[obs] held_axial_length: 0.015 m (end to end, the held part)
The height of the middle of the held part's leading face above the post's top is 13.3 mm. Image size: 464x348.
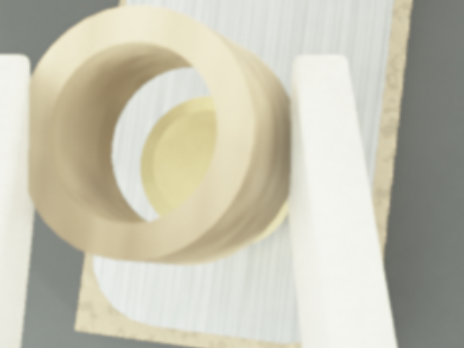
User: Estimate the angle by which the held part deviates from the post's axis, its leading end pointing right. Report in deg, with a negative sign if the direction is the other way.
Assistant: 12

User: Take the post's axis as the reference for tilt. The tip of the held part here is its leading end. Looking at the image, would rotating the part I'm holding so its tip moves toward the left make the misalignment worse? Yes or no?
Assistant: No

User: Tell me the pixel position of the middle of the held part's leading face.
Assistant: (188, 149)

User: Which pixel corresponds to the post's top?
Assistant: (207, 164)

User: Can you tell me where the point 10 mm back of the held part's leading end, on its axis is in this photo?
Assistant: (151, 138)

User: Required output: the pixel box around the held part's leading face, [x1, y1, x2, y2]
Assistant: [83, 35, 300, 265]

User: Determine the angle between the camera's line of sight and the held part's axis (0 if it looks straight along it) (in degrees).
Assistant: 22

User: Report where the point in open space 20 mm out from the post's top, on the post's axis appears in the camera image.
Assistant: (179, 140)

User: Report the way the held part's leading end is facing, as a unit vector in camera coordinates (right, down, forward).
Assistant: [0.38, 0.12, 0.92]

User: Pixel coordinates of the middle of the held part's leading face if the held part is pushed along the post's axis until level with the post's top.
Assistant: (206, 164)

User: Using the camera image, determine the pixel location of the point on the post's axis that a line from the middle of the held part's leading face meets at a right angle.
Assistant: (189, 149)
